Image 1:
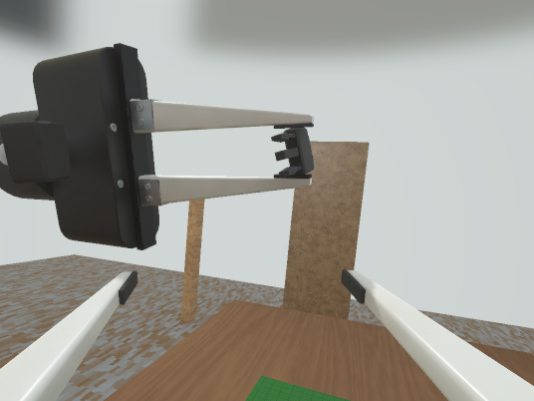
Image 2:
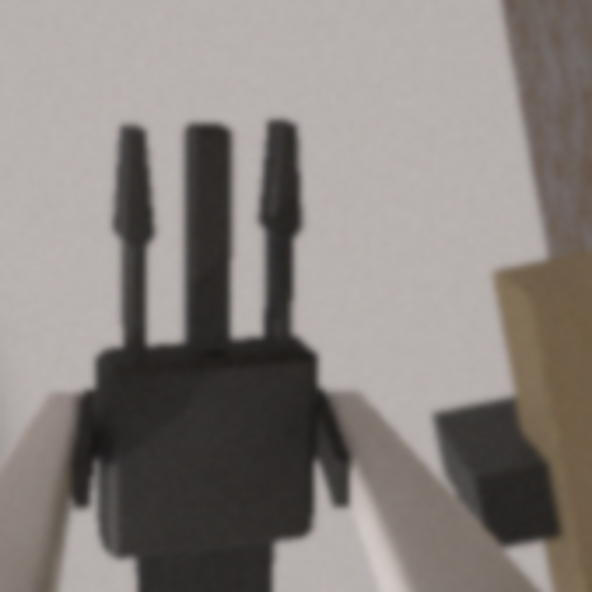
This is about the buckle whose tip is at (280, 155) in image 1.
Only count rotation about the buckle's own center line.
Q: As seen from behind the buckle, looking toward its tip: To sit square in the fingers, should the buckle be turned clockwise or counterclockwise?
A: counterclockwise
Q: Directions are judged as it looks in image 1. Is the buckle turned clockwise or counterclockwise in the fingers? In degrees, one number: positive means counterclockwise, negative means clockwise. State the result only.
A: 13
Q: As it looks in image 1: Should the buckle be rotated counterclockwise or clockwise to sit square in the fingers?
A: clockwise
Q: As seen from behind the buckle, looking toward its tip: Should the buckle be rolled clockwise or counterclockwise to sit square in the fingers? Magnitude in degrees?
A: counterclockwise, 13°
